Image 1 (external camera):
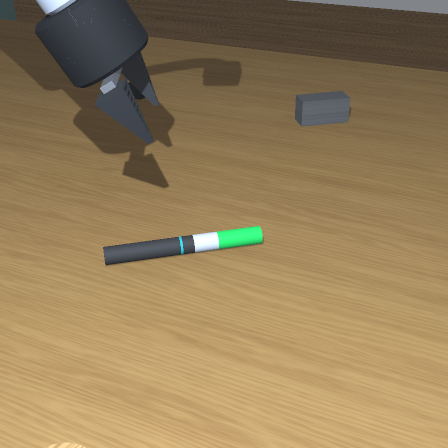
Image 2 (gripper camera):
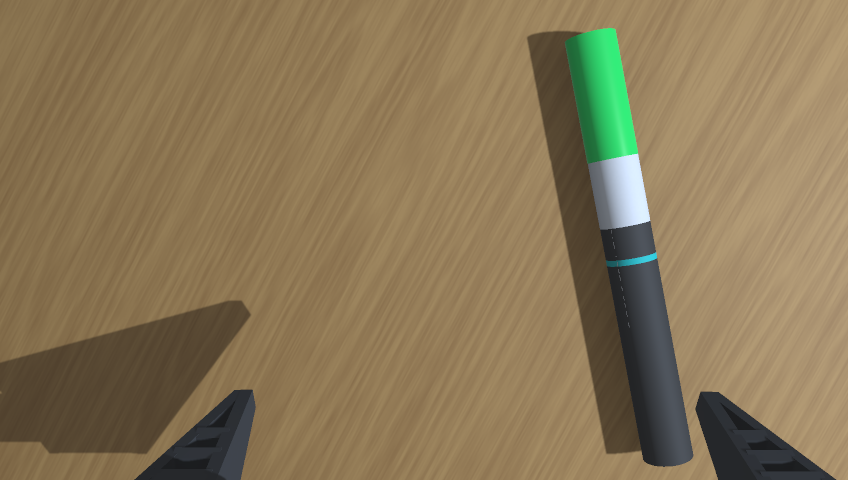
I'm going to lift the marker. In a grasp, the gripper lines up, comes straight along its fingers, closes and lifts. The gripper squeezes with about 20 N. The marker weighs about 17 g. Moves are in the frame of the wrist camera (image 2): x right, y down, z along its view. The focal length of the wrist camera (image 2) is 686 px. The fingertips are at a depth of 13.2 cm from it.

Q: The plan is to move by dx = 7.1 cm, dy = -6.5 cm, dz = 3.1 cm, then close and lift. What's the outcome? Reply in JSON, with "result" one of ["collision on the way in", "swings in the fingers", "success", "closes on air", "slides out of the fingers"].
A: {"result": "closes on air"}
